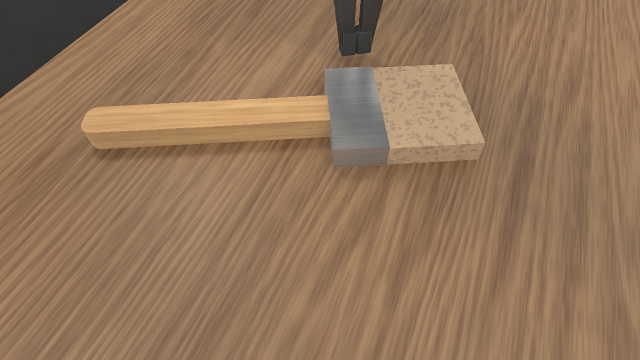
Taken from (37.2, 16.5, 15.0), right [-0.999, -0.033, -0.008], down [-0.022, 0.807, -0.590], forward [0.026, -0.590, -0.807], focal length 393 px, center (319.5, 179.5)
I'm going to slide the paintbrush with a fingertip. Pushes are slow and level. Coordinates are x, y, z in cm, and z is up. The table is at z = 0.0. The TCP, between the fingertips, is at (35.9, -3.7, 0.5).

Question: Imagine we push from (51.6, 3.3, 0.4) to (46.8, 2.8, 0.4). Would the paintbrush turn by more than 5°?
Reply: No
